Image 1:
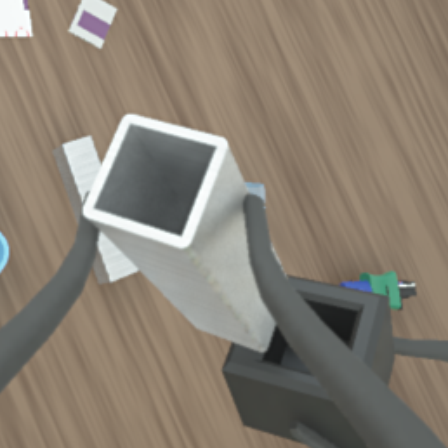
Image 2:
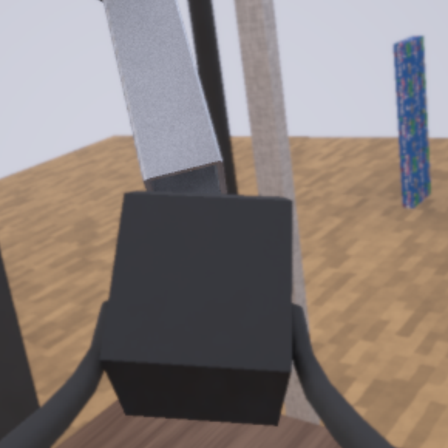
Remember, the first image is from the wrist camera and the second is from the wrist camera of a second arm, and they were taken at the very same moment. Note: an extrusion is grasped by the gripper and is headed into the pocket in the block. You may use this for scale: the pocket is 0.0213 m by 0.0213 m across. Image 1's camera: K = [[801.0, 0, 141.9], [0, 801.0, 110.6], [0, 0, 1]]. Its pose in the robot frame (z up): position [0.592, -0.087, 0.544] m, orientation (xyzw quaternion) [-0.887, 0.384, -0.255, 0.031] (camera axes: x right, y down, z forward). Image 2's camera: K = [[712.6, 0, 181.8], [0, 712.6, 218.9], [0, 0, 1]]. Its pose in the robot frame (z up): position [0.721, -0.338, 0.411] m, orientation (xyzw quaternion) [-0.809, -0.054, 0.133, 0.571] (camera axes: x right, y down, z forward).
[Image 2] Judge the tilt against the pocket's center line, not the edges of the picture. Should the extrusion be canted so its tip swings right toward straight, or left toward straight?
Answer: Left
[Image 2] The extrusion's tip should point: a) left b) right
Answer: a
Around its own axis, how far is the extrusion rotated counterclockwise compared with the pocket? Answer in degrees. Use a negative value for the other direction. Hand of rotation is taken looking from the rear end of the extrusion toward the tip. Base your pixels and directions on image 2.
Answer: -4
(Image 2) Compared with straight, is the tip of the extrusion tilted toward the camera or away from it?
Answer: The tip is tilted 4° away from the camera.
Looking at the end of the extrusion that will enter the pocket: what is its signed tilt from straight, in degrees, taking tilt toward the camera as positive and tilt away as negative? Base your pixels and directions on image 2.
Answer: -4°
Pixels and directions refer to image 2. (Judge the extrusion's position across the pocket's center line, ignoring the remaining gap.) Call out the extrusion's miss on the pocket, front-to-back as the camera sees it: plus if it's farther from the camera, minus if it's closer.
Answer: +14.4 mm
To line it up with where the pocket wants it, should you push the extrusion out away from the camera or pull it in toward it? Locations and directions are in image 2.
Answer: Pull in
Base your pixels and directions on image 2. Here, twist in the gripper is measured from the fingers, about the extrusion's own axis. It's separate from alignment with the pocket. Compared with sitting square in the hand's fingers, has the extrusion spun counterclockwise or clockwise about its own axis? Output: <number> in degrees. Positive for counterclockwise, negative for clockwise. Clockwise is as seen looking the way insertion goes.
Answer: -20
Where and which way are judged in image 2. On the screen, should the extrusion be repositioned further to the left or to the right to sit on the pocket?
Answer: It should be repositioned further to the right.
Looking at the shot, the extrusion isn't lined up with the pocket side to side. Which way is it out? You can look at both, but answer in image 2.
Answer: Left
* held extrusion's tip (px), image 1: [241, 303]
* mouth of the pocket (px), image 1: [309, 332]
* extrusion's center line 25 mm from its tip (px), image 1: [223, 277]
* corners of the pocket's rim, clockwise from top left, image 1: [283, 291], [357, 307], [338, 377], [260, 357]
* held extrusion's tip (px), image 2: [186, 187]
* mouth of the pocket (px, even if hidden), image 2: [206, 230]
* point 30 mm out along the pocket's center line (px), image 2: [215, 122]
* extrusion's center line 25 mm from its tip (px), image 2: [166, 107]
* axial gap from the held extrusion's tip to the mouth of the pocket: 19.7 mm
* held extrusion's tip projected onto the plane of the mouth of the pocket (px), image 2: [180, 256]
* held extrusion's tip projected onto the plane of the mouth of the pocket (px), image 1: [254, 341]
